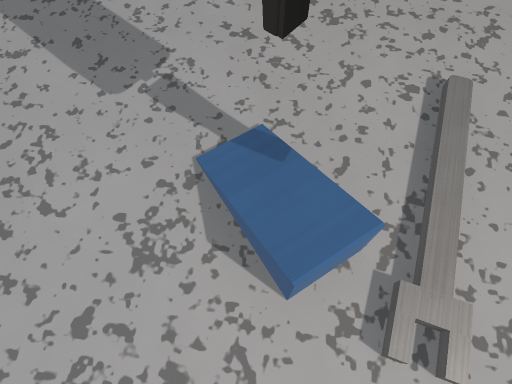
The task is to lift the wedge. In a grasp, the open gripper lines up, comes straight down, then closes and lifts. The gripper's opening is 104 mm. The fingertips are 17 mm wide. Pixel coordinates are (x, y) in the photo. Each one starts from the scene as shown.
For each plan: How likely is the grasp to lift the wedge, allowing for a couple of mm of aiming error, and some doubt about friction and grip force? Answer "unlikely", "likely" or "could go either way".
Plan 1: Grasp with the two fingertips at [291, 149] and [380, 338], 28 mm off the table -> unlikely
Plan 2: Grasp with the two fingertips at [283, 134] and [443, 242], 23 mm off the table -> unlikely
